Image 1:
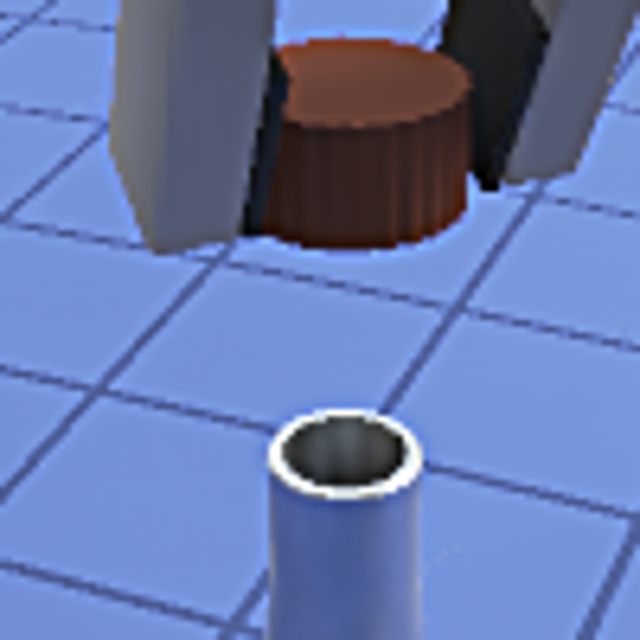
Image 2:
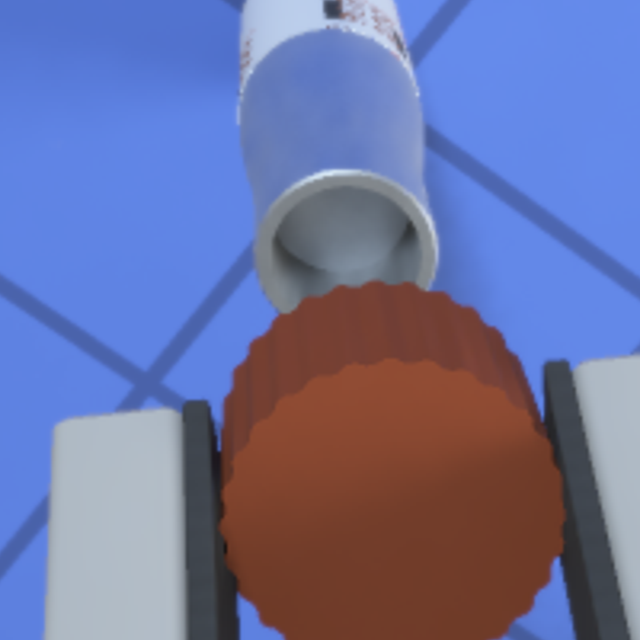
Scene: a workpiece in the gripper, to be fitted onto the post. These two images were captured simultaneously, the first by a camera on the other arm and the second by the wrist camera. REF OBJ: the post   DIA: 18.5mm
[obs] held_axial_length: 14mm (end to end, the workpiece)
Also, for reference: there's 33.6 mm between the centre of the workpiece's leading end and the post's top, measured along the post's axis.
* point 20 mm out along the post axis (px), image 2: (356, 350)
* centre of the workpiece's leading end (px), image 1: (350, 200)
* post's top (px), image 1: (344, 451)
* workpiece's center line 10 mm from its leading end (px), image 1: (349, 116)
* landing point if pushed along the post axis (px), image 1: (352, 450)
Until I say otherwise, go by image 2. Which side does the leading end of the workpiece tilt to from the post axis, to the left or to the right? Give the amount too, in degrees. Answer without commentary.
left, 1°
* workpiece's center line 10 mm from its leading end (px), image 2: (388, 490)
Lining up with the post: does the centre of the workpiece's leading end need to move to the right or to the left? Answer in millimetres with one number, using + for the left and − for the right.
1.0
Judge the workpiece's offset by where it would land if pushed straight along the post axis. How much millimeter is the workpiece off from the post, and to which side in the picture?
1.0 mm to the right
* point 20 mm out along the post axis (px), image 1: (342, 307)
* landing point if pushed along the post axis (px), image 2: (356, 257)
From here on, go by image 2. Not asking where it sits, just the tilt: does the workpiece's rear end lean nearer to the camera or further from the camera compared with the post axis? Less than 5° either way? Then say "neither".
neither
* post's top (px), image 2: (345, 257)
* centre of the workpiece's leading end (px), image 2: (378, 427)
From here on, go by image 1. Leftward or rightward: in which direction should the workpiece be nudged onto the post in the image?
Leftward
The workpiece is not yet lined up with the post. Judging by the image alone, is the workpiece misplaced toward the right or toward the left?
Toward the right
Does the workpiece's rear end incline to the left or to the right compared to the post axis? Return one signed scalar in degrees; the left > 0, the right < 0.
0
